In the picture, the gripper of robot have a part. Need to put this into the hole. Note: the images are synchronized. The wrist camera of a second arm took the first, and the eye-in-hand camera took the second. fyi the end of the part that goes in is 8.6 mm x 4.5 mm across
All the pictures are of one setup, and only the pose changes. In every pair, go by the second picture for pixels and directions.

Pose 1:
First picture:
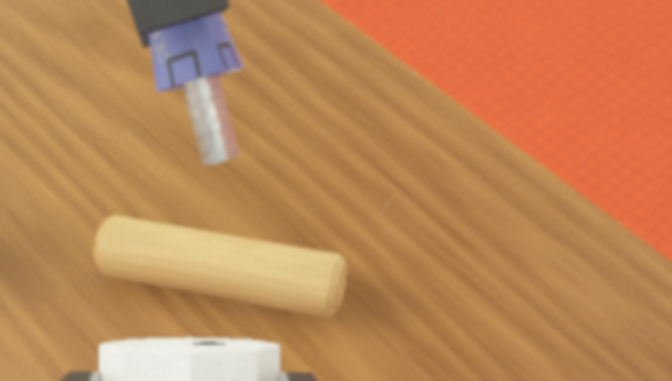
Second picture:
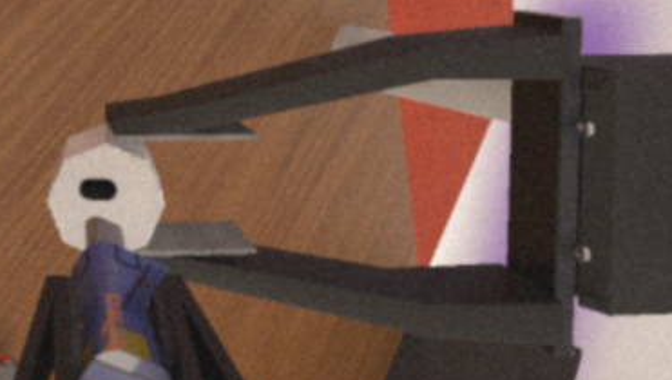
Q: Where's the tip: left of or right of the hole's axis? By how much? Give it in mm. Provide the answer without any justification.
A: Right, 1.4 mm
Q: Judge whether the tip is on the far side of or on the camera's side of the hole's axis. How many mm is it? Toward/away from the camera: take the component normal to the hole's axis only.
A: Camera's side, 2.0 mm
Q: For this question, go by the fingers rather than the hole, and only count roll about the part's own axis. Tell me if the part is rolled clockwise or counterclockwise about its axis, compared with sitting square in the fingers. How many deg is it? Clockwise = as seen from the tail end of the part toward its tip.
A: Clockwise, 27°
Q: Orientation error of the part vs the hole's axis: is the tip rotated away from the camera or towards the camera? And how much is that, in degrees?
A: Towards, 16°

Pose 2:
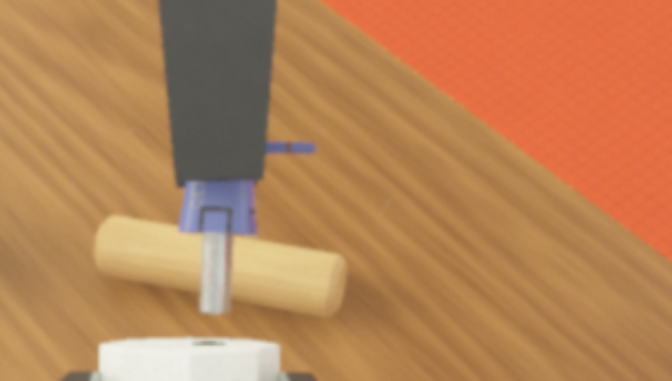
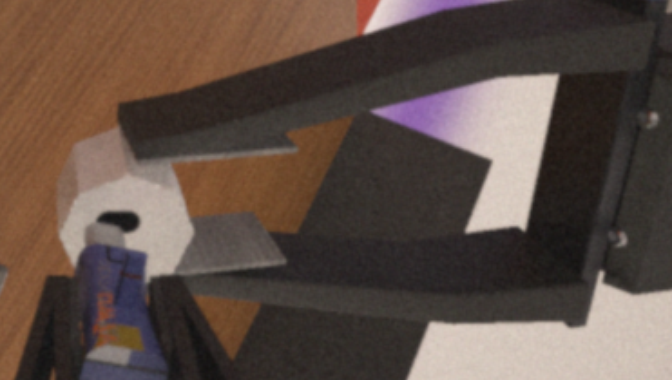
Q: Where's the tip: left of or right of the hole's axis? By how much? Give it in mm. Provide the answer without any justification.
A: Left, 3.4 mm
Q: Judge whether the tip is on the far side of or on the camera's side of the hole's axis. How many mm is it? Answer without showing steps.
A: Camera's side, 1.6 mm
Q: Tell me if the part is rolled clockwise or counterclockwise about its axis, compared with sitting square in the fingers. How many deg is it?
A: Clockwise, 12°
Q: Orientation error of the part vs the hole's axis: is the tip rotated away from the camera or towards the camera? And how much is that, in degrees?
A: Away, 2°

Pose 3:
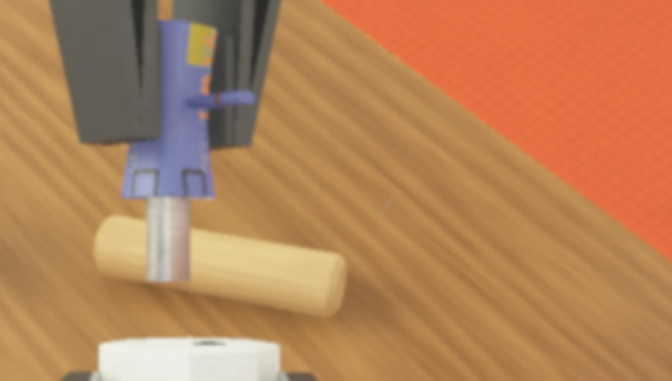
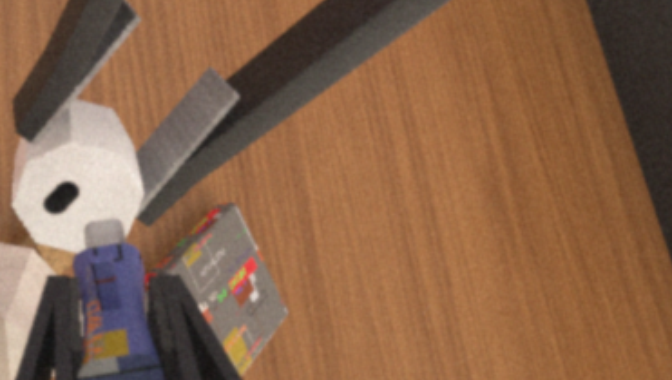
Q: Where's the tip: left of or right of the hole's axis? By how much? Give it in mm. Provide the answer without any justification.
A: Right, 8.7 mm
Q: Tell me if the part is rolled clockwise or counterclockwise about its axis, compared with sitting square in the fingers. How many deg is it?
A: Counterclockwise, 11°
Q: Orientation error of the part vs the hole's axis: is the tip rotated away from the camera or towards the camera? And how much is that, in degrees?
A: 0°

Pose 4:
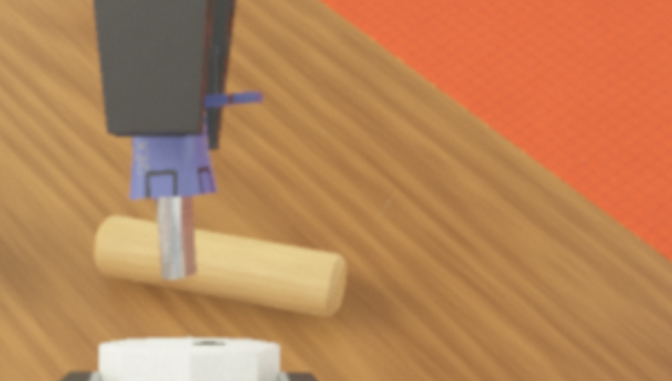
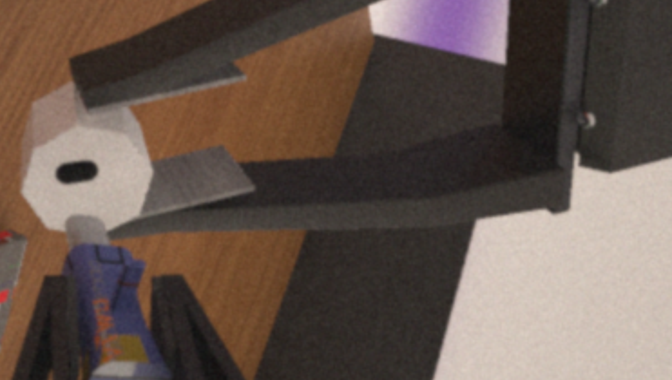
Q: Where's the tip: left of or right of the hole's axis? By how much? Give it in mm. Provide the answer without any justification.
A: Right, 0.4 mm
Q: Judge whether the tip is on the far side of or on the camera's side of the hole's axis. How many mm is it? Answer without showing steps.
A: Far side, 5.0 mm
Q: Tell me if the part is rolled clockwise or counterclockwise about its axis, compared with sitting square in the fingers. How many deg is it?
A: Clockwise, 14°
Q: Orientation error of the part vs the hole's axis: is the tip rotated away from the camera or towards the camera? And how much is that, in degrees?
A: Towards, 4°
